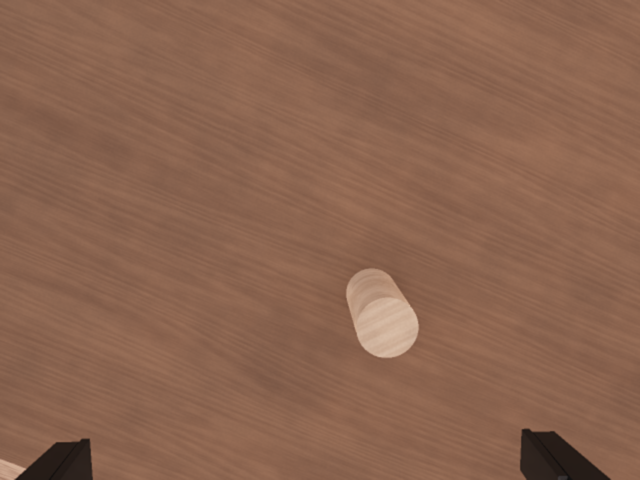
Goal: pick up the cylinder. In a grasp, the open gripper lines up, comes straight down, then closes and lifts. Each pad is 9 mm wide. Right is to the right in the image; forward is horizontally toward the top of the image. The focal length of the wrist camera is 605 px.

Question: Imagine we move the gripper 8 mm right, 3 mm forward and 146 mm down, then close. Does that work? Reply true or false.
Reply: false
